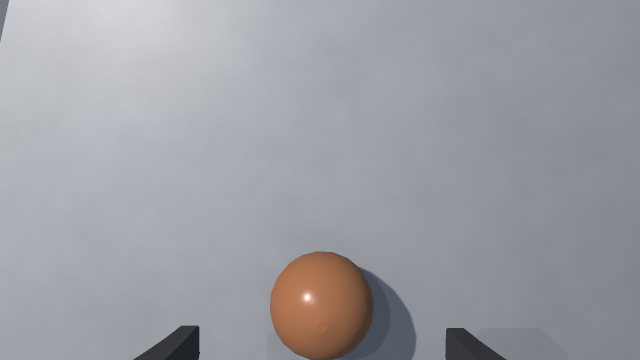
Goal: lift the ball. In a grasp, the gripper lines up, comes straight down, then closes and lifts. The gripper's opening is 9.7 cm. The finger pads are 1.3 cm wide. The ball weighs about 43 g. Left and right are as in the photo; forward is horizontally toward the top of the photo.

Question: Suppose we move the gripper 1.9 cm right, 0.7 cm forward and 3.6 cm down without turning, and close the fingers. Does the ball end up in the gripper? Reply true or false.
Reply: true

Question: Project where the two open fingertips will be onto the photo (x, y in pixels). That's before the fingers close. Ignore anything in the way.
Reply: (261, 290) and (460, 291)

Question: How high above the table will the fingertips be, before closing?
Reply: 2.9 cm

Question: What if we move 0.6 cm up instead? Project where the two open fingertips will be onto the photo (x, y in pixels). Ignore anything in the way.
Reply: (194, 348) and (450, 351)

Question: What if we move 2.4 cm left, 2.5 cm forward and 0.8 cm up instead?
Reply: (125, 286) and (387, 288)
